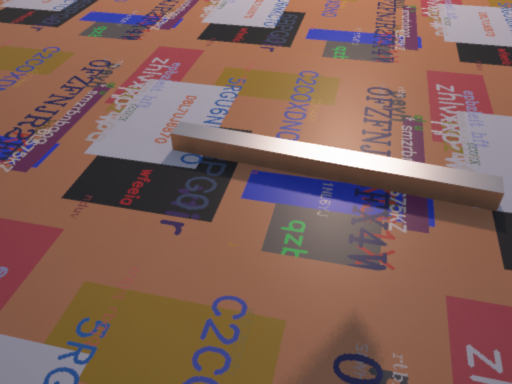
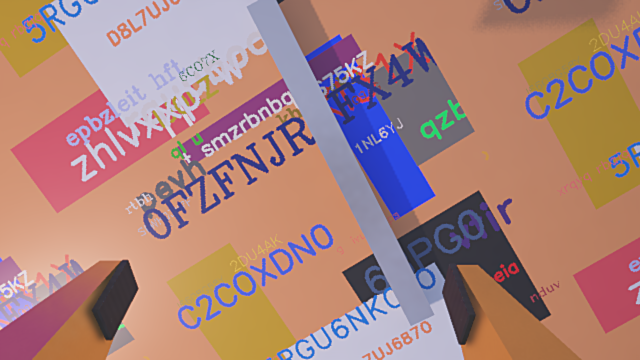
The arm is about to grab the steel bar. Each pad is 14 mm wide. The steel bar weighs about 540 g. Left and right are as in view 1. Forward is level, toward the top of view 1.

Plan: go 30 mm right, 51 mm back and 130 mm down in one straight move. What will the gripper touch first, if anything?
Nothing
